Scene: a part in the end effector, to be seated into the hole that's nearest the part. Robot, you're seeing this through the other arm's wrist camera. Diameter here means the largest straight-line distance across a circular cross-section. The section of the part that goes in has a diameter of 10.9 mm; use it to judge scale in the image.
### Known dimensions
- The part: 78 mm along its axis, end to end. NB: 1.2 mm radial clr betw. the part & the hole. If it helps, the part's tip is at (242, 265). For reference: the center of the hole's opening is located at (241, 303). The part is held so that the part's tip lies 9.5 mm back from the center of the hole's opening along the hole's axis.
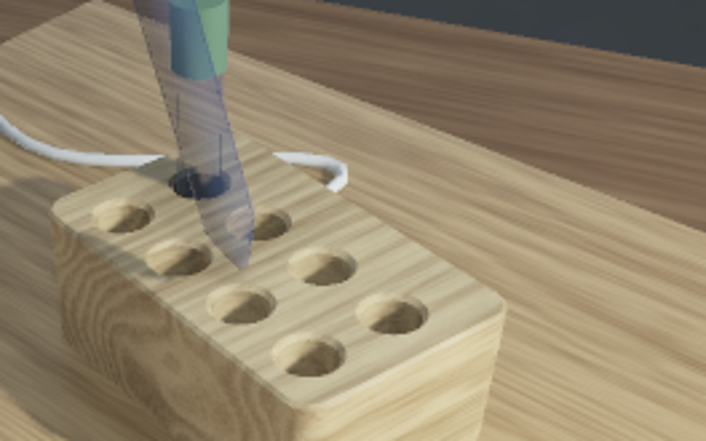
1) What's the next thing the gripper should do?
Tilt the part's back end 16° right and 4° towards the camera, pivoting on its tip. Then slide it straight in.
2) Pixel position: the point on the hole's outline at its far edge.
(241, 286)
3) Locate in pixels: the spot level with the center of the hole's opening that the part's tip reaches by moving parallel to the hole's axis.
(241, 303)
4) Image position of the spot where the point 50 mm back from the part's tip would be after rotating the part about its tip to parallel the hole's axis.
(248, 23)
